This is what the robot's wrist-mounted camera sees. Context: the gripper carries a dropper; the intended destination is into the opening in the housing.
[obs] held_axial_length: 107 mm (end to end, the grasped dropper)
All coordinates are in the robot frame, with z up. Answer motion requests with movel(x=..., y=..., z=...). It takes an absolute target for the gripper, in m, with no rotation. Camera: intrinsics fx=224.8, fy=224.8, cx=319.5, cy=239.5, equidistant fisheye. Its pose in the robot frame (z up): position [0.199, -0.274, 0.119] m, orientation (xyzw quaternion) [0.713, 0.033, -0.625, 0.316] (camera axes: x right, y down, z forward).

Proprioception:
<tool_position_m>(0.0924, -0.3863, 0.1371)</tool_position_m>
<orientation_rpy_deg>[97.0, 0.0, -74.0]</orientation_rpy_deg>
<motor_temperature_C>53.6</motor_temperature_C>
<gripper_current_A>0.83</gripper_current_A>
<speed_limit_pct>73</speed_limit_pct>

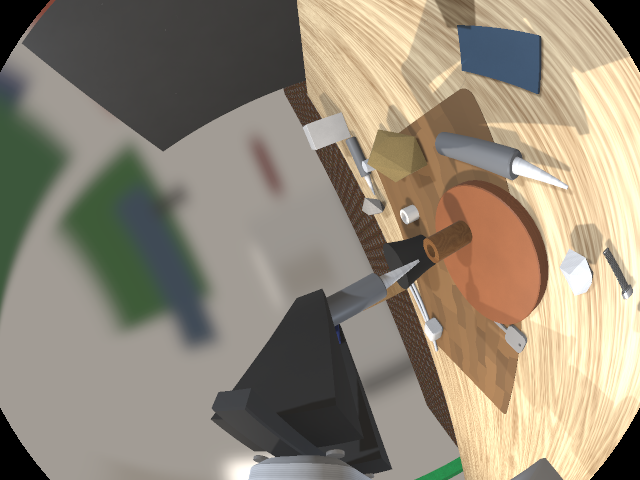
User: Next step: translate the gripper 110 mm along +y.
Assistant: movel(x=0.0924, y=-0.2763, z=0.1371)
